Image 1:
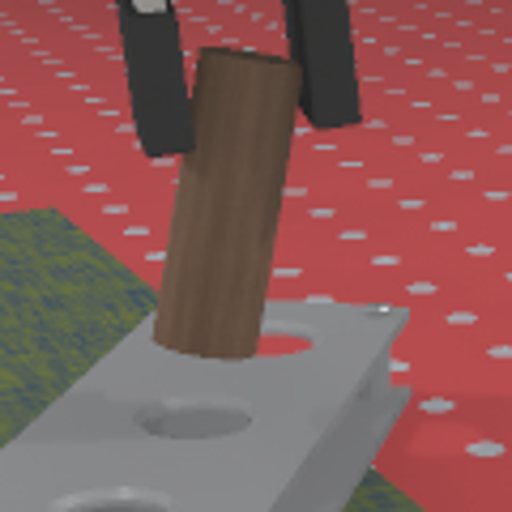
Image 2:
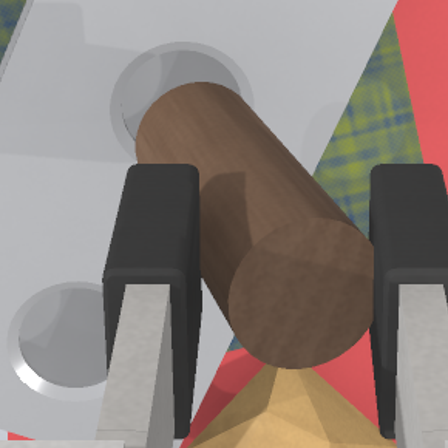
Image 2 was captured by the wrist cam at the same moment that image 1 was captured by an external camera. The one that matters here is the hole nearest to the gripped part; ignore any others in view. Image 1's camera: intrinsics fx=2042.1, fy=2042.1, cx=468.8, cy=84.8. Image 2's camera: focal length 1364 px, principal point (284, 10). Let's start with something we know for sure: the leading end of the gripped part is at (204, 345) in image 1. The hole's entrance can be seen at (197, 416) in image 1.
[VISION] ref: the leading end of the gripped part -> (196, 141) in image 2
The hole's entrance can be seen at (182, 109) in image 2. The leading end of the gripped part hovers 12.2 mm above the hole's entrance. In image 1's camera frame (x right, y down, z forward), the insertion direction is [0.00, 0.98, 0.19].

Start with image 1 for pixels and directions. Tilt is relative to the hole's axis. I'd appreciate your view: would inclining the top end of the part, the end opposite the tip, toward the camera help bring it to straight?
Yes
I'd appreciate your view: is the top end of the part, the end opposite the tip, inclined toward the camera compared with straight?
No
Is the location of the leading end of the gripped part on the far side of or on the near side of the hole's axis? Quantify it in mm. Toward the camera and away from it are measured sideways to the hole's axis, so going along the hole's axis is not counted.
Far side, 0.3 mm
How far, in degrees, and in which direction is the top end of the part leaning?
11° to the right
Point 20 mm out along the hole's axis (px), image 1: (193, 301)
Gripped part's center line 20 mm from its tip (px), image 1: (223, 228)
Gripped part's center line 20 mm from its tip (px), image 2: (234, 194)
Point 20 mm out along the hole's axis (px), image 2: (188, 166)
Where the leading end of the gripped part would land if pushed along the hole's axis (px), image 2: (193, 108)
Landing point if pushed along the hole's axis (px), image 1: (206, 415)
